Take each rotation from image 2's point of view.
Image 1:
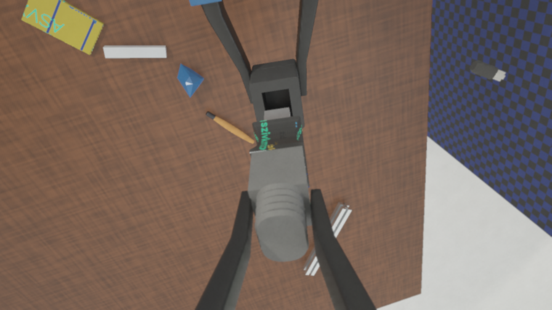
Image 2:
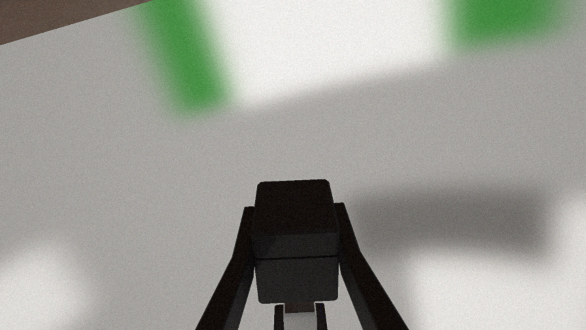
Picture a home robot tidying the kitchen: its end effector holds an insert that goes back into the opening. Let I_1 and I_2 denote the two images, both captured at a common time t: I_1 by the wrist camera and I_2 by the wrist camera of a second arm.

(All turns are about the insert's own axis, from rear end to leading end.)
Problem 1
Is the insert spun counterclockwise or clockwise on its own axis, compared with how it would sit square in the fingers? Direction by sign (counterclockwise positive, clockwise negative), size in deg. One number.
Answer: -7
